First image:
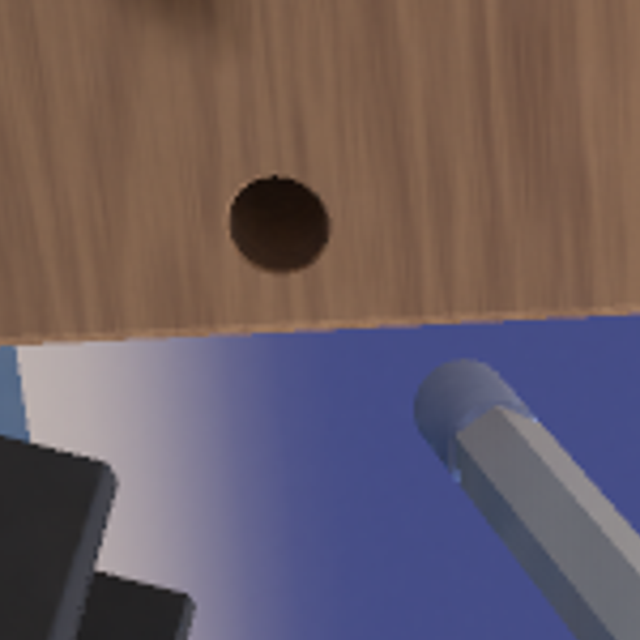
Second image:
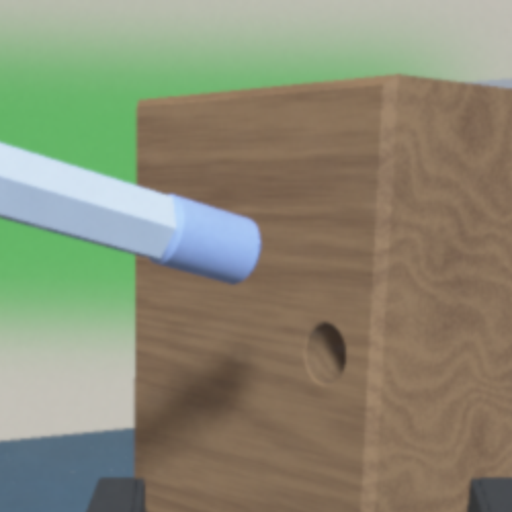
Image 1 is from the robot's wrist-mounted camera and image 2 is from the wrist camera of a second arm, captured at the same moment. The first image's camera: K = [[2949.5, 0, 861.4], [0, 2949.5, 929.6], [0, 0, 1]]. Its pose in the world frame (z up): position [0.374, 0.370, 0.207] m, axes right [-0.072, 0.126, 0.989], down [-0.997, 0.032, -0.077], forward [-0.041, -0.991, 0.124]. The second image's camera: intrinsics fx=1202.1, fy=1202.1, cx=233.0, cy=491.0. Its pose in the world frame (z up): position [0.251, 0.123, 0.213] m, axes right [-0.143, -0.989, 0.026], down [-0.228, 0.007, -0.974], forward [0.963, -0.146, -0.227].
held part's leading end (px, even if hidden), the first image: (458, 403)
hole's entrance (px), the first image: (277, 224)
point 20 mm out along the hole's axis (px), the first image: (272, 296)
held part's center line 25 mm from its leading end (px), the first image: (533, 495)
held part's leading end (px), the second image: (244, 253)
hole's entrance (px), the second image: (324, 354)
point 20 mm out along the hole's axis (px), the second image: (222, 361)
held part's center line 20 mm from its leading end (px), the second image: (118, 216)
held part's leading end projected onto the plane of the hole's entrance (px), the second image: (373, 253)
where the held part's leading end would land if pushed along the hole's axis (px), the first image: (451, 312)

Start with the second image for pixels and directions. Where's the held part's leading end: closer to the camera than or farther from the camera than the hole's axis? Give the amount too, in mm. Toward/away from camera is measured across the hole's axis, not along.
11.1 mm closer

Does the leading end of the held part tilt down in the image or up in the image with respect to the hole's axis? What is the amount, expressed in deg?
13° down

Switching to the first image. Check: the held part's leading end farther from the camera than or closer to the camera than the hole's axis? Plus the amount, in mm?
8.3 mm farther

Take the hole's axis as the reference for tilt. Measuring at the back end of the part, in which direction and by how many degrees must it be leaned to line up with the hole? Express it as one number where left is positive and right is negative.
+13°

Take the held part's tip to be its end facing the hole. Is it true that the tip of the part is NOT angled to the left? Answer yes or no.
no
